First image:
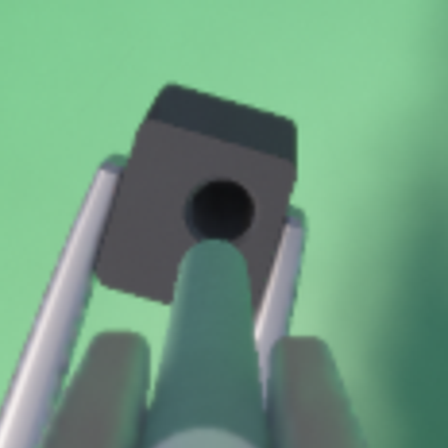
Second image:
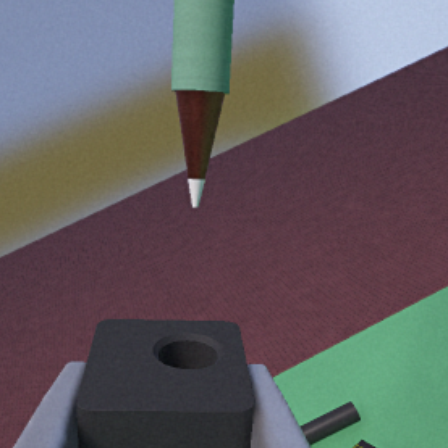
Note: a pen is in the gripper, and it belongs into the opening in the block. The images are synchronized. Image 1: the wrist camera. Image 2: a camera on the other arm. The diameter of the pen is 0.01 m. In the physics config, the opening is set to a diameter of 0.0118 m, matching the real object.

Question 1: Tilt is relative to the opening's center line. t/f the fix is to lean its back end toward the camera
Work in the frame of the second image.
true
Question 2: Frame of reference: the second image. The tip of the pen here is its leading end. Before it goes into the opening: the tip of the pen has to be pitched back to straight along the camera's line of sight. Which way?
Away from the lens
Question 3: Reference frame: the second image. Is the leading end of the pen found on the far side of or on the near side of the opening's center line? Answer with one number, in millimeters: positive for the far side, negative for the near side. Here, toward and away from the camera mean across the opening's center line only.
0.6
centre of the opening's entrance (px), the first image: (222, 212)
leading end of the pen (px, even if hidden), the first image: (214, 255)
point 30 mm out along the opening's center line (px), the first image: (211, 260)
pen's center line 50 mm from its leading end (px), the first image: (212, 307)
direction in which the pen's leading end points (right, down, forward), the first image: [-0.08, 0.00, 1.00]
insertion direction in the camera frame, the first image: [-0.03, -0.16, 0.99]
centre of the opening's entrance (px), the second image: (188, 350)
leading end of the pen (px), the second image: (195, 206)
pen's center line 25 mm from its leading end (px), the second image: (201, 60)
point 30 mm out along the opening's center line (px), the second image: (194, 203)
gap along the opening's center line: 29.3 mm
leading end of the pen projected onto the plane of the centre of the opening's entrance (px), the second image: (189, 348)
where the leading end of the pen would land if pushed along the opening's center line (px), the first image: (224, 209)
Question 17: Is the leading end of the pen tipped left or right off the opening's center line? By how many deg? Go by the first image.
left, 1.2 deg
